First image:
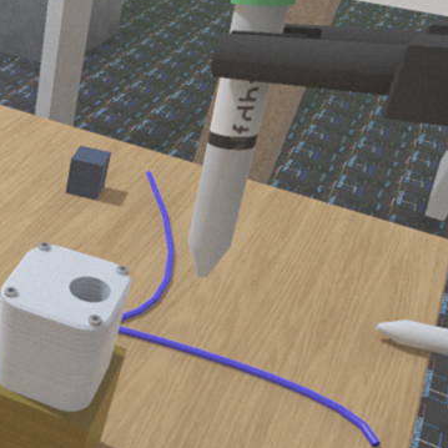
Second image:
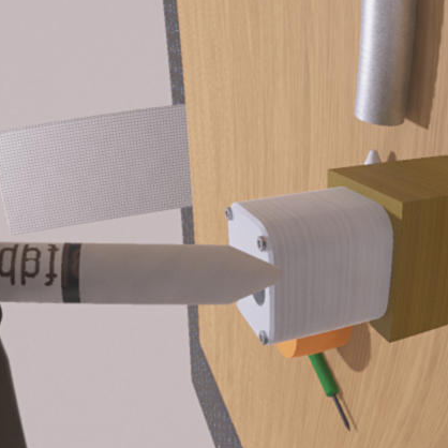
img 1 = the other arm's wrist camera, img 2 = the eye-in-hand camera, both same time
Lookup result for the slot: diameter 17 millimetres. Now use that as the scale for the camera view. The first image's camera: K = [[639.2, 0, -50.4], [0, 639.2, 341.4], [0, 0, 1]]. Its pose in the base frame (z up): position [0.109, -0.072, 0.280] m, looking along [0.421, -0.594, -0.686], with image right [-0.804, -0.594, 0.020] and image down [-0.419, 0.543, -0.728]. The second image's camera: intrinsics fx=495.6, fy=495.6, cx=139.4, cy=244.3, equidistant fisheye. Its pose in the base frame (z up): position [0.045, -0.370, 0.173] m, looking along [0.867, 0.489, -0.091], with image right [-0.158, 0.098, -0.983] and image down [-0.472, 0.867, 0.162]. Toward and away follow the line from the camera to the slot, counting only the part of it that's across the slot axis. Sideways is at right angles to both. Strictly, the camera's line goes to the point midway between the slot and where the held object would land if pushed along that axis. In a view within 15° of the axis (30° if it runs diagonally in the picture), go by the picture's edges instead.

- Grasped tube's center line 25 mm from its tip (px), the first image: (215, 216)
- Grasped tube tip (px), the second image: (279, 274)
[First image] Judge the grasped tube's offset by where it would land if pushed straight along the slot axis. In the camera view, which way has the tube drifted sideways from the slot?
To the right
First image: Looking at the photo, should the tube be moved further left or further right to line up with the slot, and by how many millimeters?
Further left, 40 mm
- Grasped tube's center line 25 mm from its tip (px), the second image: (187, 274)
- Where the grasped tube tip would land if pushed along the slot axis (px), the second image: (303, 270)
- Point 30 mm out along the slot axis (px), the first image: (103, 225)
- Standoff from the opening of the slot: 7 mm
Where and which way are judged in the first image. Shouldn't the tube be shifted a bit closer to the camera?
Yes
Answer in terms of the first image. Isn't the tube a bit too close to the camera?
No
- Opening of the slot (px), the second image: (256, 282)
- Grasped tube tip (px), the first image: (202, 275)
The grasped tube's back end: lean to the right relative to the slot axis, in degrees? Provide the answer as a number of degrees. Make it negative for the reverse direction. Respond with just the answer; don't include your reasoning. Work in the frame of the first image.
-6
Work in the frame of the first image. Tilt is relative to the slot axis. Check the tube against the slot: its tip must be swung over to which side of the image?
Left
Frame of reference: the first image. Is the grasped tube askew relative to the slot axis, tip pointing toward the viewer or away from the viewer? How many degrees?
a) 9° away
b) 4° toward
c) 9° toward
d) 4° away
c
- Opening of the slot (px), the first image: (89, 289)
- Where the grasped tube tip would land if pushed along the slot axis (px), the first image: (196, 289)
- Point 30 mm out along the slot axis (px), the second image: (174, 298)
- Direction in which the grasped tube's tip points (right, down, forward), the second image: [1.00, 0.01, 0.03]
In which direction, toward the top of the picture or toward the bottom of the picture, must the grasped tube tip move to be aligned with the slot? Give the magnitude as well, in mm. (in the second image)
1 mm down
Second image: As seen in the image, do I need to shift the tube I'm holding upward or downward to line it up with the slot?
downward
